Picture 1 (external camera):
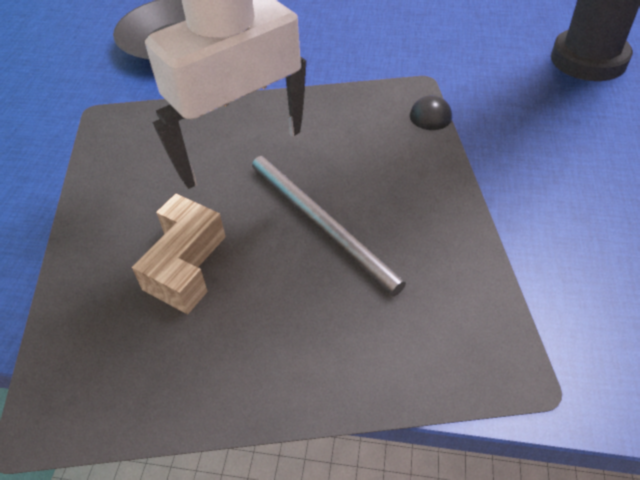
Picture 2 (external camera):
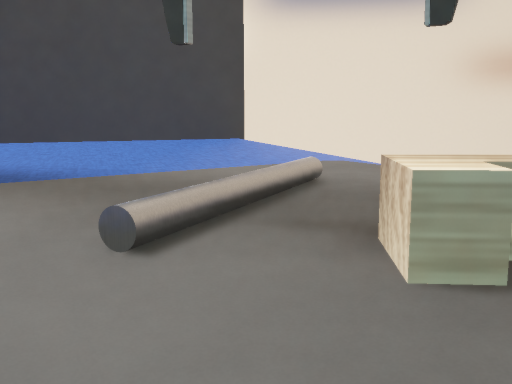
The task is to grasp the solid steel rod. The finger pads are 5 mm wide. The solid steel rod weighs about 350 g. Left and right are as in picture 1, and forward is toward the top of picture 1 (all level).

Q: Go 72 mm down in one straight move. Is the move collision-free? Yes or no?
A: No
